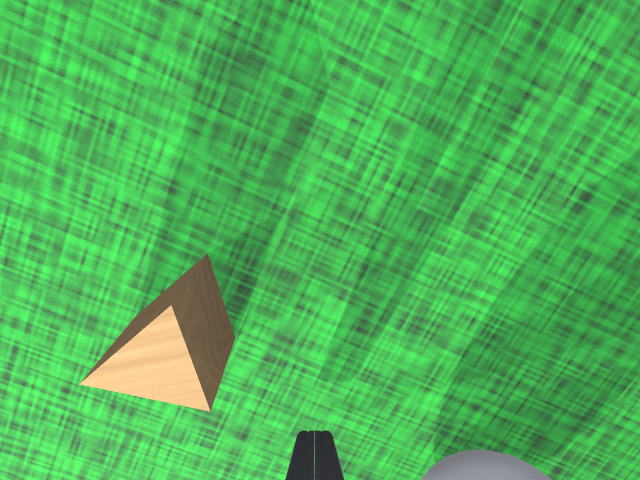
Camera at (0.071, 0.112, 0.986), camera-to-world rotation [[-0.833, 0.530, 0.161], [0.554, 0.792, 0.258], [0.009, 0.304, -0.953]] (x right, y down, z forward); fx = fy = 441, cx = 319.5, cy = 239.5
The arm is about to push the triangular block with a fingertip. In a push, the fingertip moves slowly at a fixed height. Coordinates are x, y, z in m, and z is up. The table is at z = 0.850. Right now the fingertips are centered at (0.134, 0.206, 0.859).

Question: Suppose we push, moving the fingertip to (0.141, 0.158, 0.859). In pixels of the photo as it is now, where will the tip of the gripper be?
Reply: (218, 345)

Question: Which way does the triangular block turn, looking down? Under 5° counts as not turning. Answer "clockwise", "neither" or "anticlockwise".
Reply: neither

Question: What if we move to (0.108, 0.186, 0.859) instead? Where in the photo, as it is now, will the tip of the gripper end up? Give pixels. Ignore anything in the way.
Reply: (349, 359)
